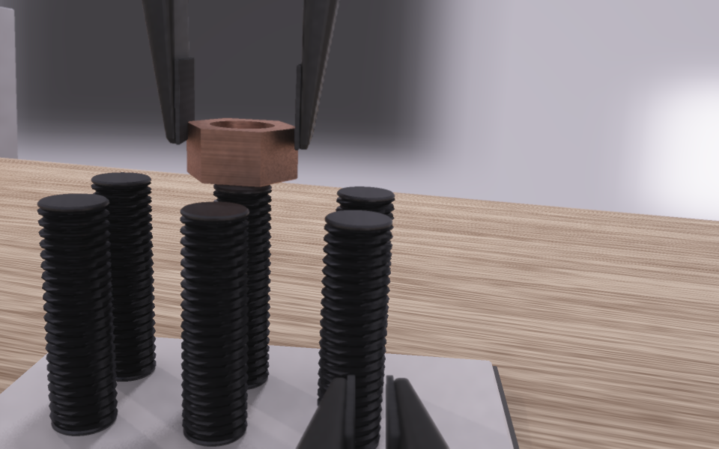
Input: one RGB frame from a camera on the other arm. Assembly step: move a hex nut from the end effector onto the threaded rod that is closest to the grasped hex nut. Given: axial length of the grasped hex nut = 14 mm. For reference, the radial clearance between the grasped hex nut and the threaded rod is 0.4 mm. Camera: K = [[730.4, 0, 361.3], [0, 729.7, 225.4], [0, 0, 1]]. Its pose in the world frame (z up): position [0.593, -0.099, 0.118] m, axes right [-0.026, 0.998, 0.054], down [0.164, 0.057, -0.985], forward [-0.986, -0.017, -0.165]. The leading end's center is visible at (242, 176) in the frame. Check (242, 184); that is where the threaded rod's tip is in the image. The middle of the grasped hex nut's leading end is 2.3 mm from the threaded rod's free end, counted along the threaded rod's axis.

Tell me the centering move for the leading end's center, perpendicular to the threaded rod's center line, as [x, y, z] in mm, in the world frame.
[-0.1, 0.2, 0.0]

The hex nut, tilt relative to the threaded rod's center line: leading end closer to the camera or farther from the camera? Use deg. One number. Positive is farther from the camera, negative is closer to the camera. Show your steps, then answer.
If it were straight, the hex nut would be seen about 79° from end-on
It's seen about 79° from end-on
Its back end leans 79 - 79 = 0°
Answer: 0

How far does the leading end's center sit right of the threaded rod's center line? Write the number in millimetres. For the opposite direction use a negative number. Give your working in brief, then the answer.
Leading end at (242, 176), threaded rod at (242, 184)
Gap along the axis ≈ 2.3 mm
Pushed straight on, it lands at (241, 184)
Its miss has a component of 0.7 px left
Scale that way ≈ 3.81 px/mm
Offset = 0.7 / 3.81 = 0.2 mm
Answer: -0.2

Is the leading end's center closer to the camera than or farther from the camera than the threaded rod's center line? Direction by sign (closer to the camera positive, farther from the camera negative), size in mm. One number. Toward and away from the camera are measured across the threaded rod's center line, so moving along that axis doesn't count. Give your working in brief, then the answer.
Leading end at (242, 176), threaded rod at (242, 184)
Gap along the axis ≈ 2.3 mm
Pushed straight on, it lands at (241, 184)
Its miss has a component of 0.0 px closer to the camera
Scale that way ≈ 0.75 px/mm
Offset = 0.0 / 0.75 = 0.0 mm
Answer: 0.0

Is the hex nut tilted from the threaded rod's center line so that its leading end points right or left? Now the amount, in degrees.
0°
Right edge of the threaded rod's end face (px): (270, 185)
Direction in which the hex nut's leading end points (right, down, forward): [-0.05, 0.97, 0.25]
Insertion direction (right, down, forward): [-0.05, 0.97, 0.25]
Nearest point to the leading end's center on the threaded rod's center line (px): (242, 176)
